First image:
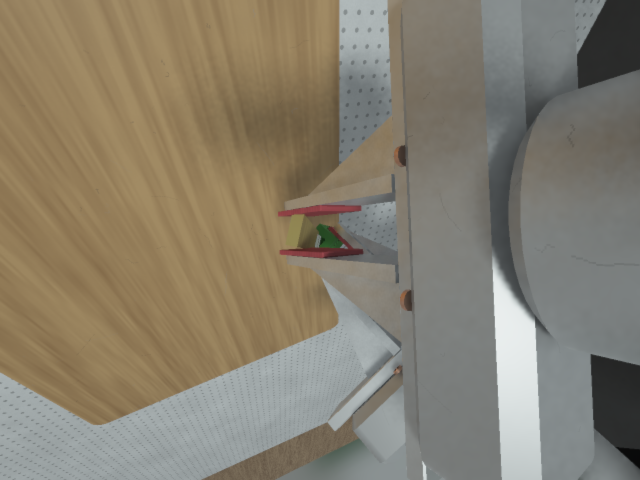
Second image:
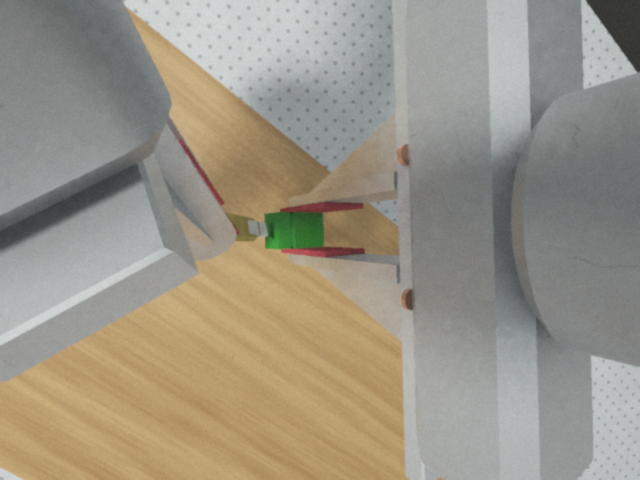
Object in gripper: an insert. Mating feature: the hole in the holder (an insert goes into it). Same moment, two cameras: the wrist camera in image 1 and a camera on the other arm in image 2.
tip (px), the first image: (316, 241)
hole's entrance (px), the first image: (318, 241)
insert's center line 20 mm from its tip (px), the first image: (305, 235)
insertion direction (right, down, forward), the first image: [0.33, 0.07, 0.94]
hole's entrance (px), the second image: (271, 231)
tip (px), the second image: (264, 231)
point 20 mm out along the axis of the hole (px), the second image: (223, 232)
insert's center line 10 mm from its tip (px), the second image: (241, 228)
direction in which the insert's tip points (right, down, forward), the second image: [0.82, 0.11, 0.57]
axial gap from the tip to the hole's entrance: 0.3 cm
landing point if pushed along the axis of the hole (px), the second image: (271, 231)
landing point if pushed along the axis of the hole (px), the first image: (318, 242)

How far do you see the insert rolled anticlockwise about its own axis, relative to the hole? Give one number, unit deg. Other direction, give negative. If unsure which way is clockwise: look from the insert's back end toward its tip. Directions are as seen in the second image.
33

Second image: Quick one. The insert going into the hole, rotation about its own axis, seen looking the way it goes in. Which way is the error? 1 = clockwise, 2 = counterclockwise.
2

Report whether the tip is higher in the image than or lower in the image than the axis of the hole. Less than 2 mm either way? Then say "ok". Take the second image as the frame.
ok

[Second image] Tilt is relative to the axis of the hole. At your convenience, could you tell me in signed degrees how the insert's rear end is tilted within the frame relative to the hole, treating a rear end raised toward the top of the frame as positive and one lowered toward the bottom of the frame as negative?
+8°

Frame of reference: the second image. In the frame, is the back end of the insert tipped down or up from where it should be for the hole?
up
